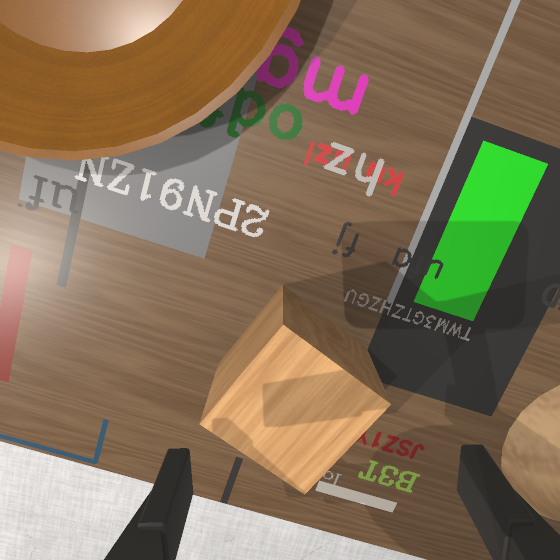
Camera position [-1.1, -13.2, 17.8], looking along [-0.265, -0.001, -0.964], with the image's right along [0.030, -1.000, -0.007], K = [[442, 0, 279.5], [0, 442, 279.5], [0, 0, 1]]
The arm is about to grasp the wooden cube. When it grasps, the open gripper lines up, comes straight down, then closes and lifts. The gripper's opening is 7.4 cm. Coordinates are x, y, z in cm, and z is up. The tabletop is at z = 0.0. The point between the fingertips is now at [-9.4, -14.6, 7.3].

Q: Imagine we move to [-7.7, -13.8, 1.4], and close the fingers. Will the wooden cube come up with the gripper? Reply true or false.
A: false
